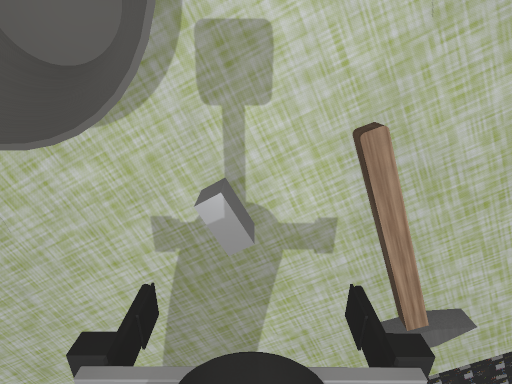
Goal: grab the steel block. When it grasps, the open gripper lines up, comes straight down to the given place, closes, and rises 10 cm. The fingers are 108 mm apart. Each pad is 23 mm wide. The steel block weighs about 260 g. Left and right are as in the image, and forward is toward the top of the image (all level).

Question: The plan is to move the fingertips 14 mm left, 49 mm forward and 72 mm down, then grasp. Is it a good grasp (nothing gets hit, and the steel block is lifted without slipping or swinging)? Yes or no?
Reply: No
